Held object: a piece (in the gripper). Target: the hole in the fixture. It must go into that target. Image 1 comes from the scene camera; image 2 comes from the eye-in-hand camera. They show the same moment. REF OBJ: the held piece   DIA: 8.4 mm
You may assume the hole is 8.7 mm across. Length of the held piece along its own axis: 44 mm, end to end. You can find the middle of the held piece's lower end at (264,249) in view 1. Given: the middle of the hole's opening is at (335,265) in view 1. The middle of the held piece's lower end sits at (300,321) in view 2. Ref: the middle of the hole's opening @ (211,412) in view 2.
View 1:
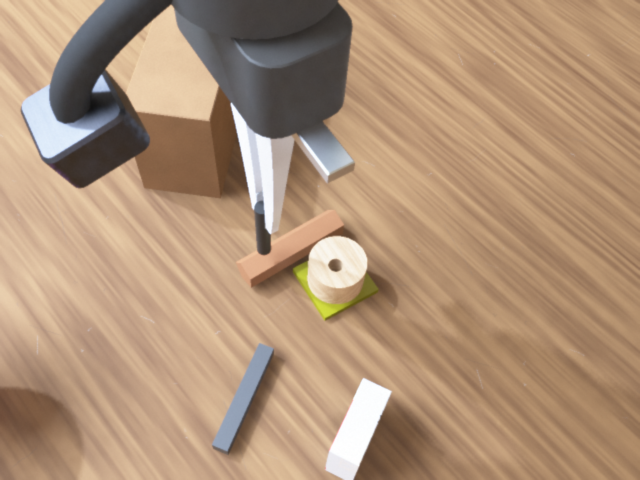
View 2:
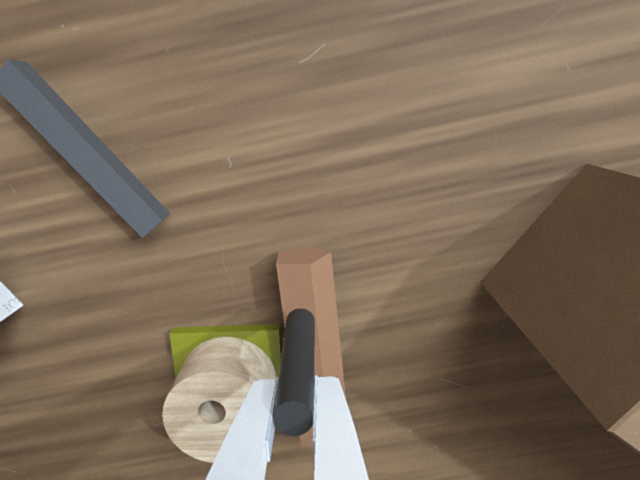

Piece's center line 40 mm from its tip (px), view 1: (262,211)
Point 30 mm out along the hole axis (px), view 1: (339,238)
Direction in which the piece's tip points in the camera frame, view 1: [-0.04, 0.51, 0.86]
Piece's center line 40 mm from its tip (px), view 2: (294,406)
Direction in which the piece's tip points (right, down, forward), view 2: [-0.01, -0.29, 0.96]
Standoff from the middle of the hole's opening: 1 mm
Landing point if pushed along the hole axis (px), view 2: (300,319)
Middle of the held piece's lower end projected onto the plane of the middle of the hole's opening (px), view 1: (264,249)

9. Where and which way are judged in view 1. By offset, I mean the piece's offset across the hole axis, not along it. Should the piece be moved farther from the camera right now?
No

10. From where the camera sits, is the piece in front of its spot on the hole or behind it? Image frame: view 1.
behind

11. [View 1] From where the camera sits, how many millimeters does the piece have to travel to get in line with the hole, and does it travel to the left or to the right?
42 mm, to the right

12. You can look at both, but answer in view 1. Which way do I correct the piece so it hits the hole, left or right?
right

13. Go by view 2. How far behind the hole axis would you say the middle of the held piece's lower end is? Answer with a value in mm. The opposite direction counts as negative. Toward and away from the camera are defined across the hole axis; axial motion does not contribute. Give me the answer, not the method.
-37

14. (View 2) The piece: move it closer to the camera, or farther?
Farther
